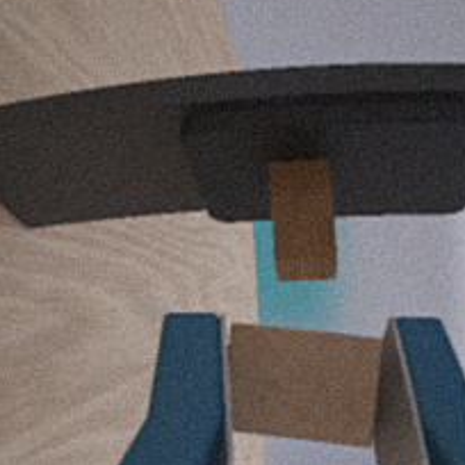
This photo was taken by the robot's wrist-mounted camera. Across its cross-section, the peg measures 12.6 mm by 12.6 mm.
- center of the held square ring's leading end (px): (307, 337)
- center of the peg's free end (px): (306, 270)
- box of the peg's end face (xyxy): [274, 258, 337, 281]
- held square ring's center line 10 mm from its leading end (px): (300, 404)
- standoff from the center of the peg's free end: 23.3 mm
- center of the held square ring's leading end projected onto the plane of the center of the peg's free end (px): (298, 197)
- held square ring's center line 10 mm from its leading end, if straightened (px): (309, 403)

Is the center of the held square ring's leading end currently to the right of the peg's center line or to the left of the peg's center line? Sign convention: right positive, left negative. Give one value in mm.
-0.5

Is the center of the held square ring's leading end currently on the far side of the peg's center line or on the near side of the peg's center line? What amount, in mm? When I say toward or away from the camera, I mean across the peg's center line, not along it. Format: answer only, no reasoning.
near side, 33.8 mm

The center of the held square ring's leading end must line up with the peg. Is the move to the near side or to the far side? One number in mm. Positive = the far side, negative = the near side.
33.8

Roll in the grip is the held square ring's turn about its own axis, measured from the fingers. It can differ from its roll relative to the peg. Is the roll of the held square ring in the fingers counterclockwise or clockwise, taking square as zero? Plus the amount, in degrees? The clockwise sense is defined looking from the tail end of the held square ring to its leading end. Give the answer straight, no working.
counterclockwise, 12°

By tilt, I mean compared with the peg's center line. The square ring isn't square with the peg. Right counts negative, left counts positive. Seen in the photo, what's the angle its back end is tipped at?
8°

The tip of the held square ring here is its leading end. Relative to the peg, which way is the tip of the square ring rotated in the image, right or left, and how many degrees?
Right, 8 degrees

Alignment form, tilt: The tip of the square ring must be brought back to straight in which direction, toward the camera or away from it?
The tip must be brought back 8° away from the camera.

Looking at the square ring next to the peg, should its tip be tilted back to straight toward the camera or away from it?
Its tip should be tilted back away from the camera.

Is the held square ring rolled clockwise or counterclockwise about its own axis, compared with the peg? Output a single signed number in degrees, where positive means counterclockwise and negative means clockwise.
0
